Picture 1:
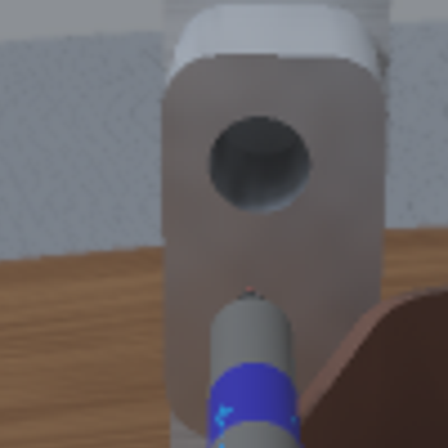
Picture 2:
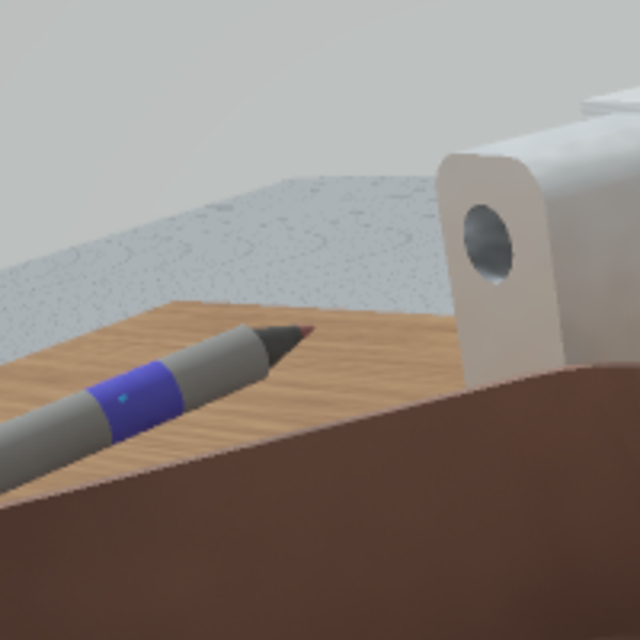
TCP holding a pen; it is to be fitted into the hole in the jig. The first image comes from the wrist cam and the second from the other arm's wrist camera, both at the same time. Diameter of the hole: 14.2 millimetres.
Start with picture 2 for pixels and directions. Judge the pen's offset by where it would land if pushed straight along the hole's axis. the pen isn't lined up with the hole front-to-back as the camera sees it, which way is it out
back, away from the camera
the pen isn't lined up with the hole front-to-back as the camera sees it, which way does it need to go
forward, toward the camera
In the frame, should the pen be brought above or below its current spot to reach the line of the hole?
Above
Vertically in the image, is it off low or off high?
Low
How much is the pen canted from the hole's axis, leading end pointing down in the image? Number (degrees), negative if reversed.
-5
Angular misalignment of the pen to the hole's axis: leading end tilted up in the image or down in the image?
up
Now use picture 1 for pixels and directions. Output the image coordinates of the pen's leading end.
(250, 291)
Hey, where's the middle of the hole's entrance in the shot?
(259, 165)
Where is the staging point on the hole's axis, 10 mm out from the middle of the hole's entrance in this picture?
(258, 185)
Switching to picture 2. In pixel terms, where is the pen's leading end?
(313, 326)
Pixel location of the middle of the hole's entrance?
(487, 244)
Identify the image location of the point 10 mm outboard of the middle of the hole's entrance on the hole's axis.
(442, 257)
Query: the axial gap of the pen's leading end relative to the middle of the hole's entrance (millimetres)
37.3 mm
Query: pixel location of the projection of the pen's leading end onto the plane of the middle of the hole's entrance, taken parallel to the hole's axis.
(490, 271)
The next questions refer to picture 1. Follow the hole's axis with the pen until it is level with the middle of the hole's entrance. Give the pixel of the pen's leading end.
(255, 199)
